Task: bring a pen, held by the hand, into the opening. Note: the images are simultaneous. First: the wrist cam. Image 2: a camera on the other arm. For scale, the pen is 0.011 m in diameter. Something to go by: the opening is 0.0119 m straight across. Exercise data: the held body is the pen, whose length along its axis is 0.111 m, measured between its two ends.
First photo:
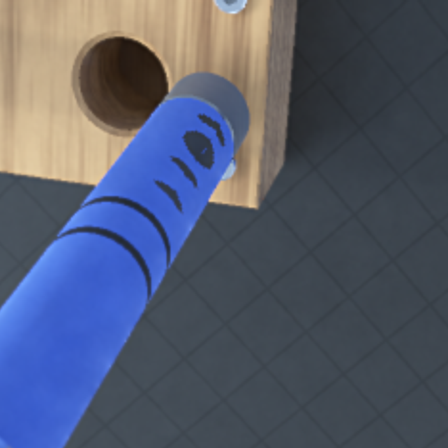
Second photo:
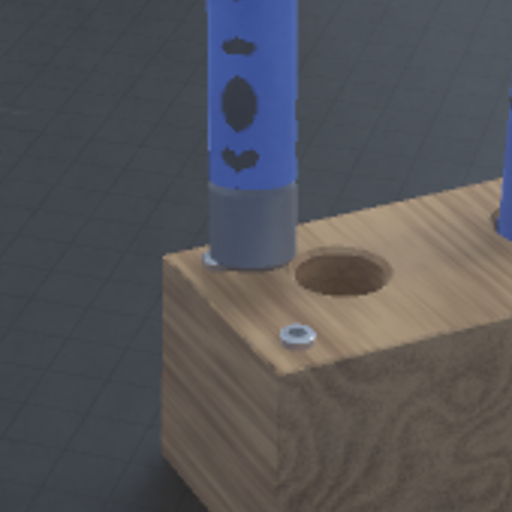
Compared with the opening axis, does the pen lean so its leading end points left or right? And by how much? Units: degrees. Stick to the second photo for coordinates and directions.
2° right
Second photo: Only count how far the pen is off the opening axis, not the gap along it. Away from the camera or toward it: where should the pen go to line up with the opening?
Away from it
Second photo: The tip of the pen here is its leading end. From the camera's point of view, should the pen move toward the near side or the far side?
Toward the far side.
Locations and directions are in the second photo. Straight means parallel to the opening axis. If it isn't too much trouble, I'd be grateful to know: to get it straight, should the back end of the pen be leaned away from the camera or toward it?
Toward
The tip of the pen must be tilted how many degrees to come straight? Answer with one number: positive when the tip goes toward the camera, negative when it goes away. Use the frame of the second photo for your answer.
-10°
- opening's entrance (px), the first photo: [122, 85]
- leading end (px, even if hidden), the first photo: [210, 112]
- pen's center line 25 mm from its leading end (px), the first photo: [161, 183]
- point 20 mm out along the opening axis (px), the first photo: [86, 109]
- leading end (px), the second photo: [252, 261]
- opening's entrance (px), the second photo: [340, 270]
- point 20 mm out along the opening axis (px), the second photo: [347, 131]
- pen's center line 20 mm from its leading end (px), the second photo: [252, 109]
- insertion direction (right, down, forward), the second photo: [0.04, 0.87, 0.49]
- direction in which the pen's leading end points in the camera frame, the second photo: [0.05, 0.94, 0.33]
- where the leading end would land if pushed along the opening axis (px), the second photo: [252, 286]
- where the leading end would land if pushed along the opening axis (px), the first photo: [214, 107]
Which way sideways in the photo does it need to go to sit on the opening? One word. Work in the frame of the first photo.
left
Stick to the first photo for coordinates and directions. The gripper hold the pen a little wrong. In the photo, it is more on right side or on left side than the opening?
Right side
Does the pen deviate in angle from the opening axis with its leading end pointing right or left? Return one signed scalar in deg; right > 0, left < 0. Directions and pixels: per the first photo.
5
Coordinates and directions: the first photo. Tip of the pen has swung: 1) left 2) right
2
